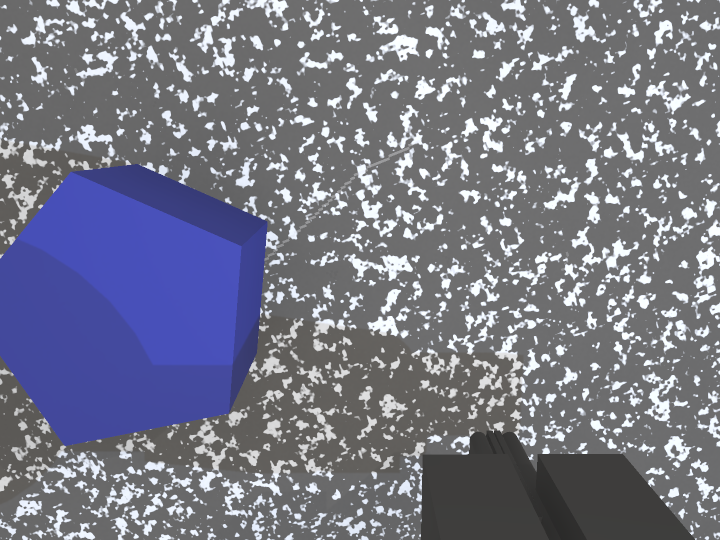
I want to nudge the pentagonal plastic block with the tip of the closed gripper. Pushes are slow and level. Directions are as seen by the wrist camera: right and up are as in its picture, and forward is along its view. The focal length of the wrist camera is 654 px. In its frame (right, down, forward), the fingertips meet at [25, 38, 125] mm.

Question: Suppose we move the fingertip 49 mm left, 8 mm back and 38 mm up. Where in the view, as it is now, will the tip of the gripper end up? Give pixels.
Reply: [225, 271]

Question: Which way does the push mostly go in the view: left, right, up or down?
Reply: left

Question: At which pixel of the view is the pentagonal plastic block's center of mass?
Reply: [144, 296]

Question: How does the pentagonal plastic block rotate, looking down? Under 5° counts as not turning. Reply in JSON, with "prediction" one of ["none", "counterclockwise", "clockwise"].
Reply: {"prediction": "counterclockwise"}
